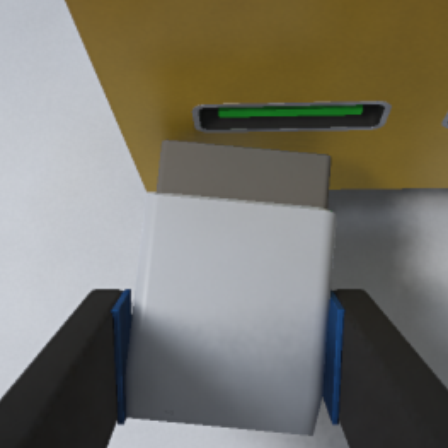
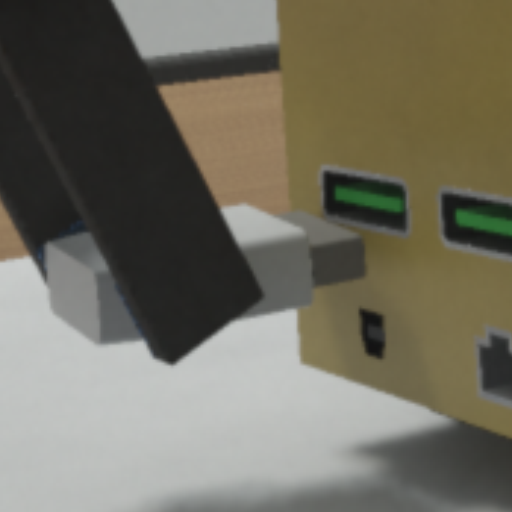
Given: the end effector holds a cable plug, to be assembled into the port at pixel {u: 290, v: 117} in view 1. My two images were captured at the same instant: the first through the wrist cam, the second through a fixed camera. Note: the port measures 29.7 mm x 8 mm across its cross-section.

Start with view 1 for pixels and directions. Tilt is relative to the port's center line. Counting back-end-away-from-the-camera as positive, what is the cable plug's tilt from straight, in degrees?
2 degrees
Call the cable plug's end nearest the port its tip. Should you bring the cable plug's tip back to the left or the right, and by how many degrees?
The left, 6°
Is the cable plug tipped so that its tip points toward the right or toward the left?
Its tip points toward the right.
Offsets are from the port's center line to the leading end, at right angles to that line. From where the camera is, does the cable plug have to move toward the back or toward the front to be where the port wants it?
front
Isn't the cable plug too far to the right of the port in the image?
No
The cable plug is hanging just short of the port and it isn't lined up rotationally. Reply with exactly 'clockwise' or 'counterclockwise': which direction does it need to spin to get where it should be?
counterclockwise
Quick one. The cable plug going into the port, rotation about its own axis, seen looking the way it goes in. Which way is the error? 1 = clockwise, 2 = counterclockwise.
1
